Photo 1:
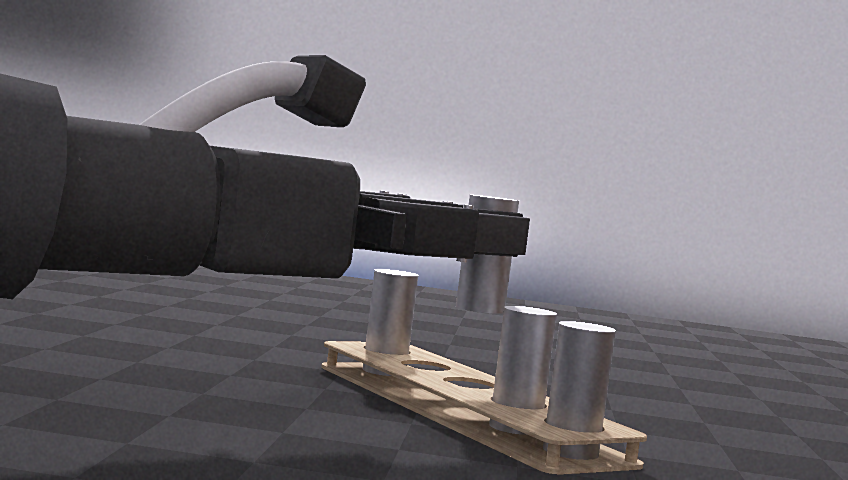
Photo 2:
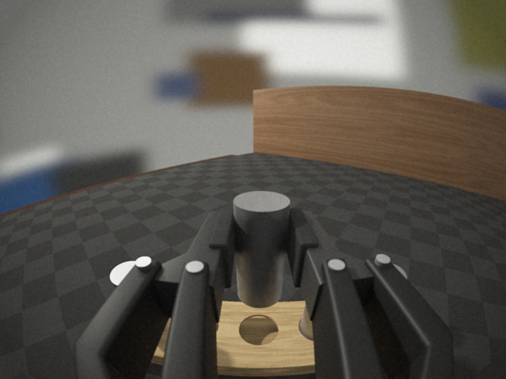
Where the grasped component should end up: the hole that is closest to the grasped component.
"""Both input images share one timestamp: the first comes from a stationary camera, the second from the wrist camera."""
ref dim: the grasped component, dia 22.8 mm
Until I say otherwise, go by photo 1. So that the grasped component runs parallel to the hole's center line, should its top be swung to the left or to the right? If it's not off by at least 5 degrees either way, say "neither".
neither
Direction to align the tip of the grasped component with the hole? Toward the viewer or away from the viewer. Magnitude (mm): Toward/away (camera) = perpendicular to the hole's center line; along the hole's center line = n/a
Toward, 1 mm
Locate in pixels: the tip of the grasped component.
(480, 309)
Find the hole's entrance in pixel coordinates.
(469, 382)
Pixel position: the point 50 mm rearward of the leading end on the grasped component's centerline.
(493, 201)
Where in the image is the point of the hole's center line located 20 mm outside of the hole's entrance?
(474, 340)
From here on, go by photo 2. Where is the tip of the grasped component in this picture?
(259, 292)
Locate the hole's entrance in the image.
(258, 329)
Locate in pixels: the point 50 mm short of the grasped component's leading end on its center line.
(261, 204)
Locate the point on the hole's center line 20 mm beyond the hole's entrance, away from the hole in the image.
(259, 310)
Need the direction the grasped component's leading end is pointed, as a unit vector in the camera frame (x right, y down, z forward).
[0.00, 0.95, 0.32]
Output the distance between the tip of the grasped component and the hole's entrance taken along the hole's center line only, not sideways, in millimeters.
34 mm
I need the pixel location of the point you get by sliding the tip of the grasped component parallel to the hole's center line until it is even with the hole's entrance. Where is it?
(258, 328)
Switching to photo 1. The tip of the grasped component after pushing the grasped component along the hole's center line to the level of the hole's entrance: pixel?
(470, 382)
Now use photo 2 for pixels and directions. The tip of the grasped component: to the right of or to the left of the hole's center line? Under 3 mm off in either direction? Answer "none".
none
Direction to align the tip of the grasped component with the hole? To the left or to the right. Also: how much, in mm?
0 mm
